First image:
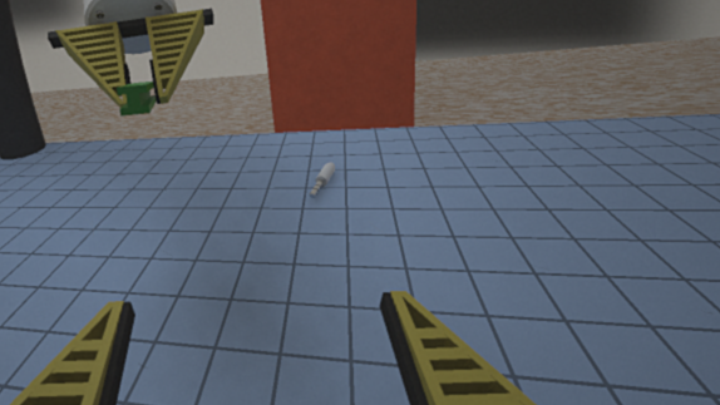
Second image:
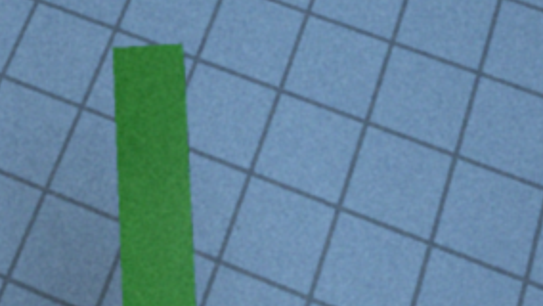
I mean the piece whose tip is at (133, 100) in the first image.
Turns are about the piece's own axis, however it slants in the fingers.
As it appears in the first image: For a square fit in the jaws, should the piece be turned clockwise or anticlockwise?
anticlockwise
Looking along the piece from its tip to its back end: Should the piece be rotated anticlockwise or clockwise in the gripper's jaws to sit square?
anticlockwise
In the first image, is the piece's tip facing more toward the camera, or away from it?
toward
